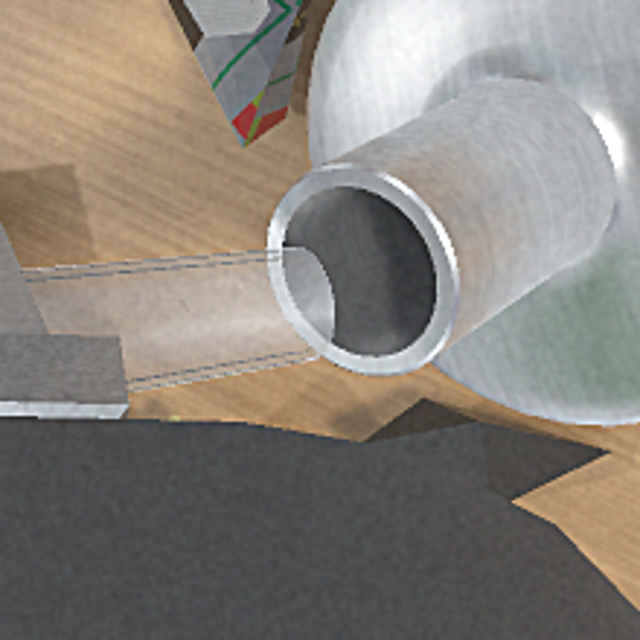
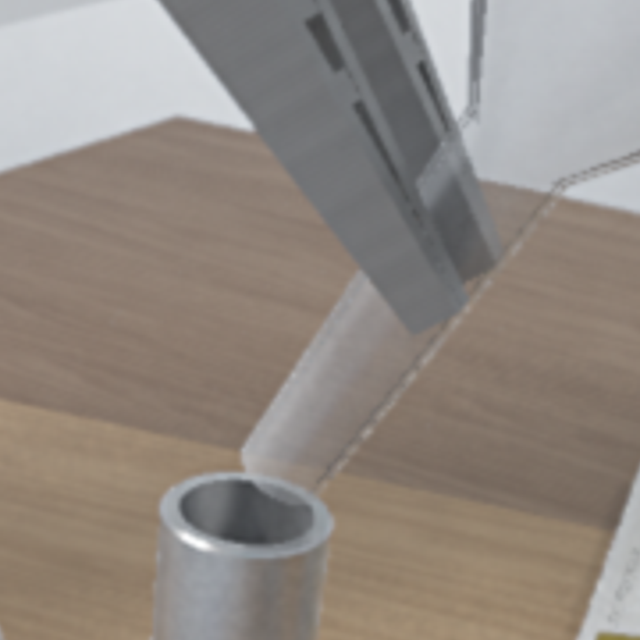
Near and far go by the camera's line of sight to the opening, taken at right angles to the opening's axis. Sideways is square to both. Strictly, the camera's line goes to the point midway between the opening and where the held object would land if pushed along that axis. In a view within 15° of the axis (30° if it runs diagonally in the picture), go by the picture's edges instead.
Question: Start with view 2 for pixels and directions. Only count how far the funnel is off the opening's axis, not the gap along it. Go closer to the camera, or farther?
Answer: Closer.
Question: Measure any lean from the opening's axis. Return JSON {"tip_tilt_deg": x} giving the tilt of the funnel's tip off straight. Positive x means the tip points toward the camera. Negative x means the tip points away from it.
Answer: {"tip_tilt_deg": -11}
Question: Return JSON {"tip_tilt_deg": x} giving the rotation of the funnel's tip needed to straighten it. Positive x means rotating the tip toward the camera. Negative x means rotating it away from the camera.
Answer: {"tip_tilt_deg": 11}
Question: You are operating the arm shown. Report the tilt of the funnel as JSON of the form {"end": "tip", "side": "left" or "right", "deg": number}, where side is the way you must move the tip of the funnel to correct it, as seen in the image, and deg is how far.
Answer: {"end": "tip", "side": "right", "deg": 24}
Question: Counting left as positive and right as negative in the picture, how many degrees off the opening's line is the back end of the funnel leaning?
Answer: -24°
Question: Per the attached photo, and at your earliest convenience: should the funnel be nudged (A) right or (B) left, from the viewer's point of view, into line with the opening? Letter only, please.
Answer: B
